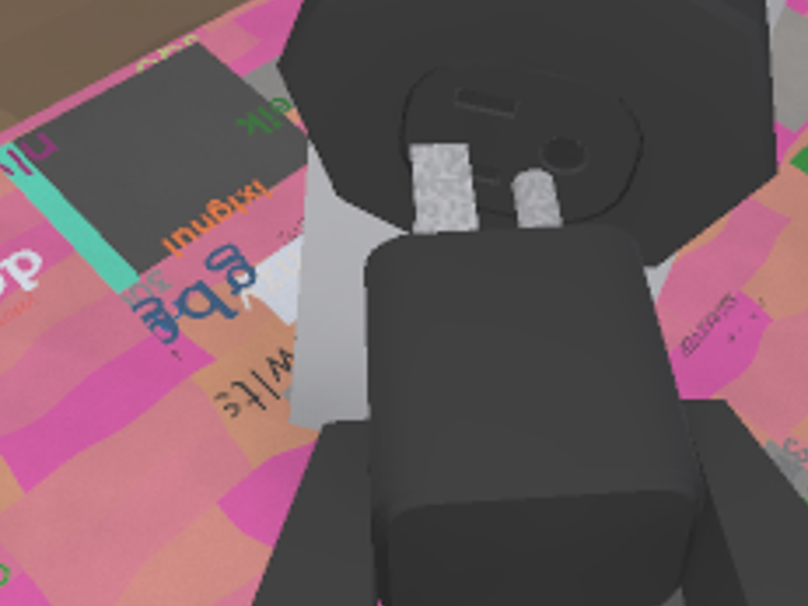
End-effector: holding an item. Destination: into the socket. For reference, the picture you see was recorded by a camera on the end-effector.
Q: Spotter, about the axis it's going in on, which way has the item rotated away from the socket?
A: Counterclockwise
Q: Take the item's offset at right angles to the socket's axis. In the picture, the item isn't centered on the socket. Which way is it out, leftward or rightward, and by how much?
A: Leftward, 3 mm
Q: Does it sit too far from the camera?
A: No.
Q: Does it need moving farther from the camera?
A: Yes.
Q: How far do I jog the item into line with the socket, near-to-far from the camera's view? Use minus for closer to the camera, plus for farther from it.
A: +4 mm
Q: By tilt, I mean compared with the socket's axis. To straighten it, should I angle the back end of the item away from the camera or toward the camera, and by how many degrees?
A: Away from the camera, 5 degrees
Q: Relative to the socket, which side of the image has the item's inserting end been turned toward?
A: Left
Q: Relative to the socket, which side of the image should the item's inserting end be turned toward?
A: Right
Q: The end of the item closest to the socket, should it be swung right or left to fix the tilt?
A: It should be swung right.
